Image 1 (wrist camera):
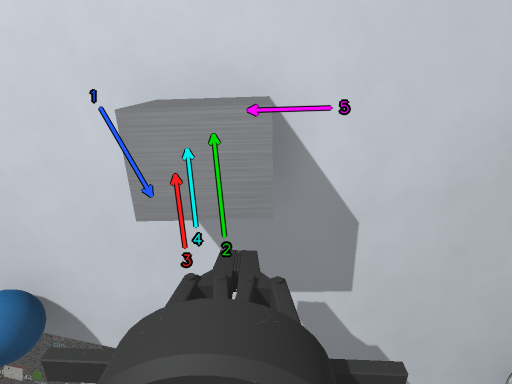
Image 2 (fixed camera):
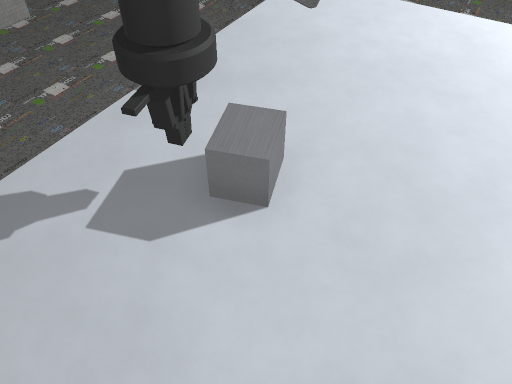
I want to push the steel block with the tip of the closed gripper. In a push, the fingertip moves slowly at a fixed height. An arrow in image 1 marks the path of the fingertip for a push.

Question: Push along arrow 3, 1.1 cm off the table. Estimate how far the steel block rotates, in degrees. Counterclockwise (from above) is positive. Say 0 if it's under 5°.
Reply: -8
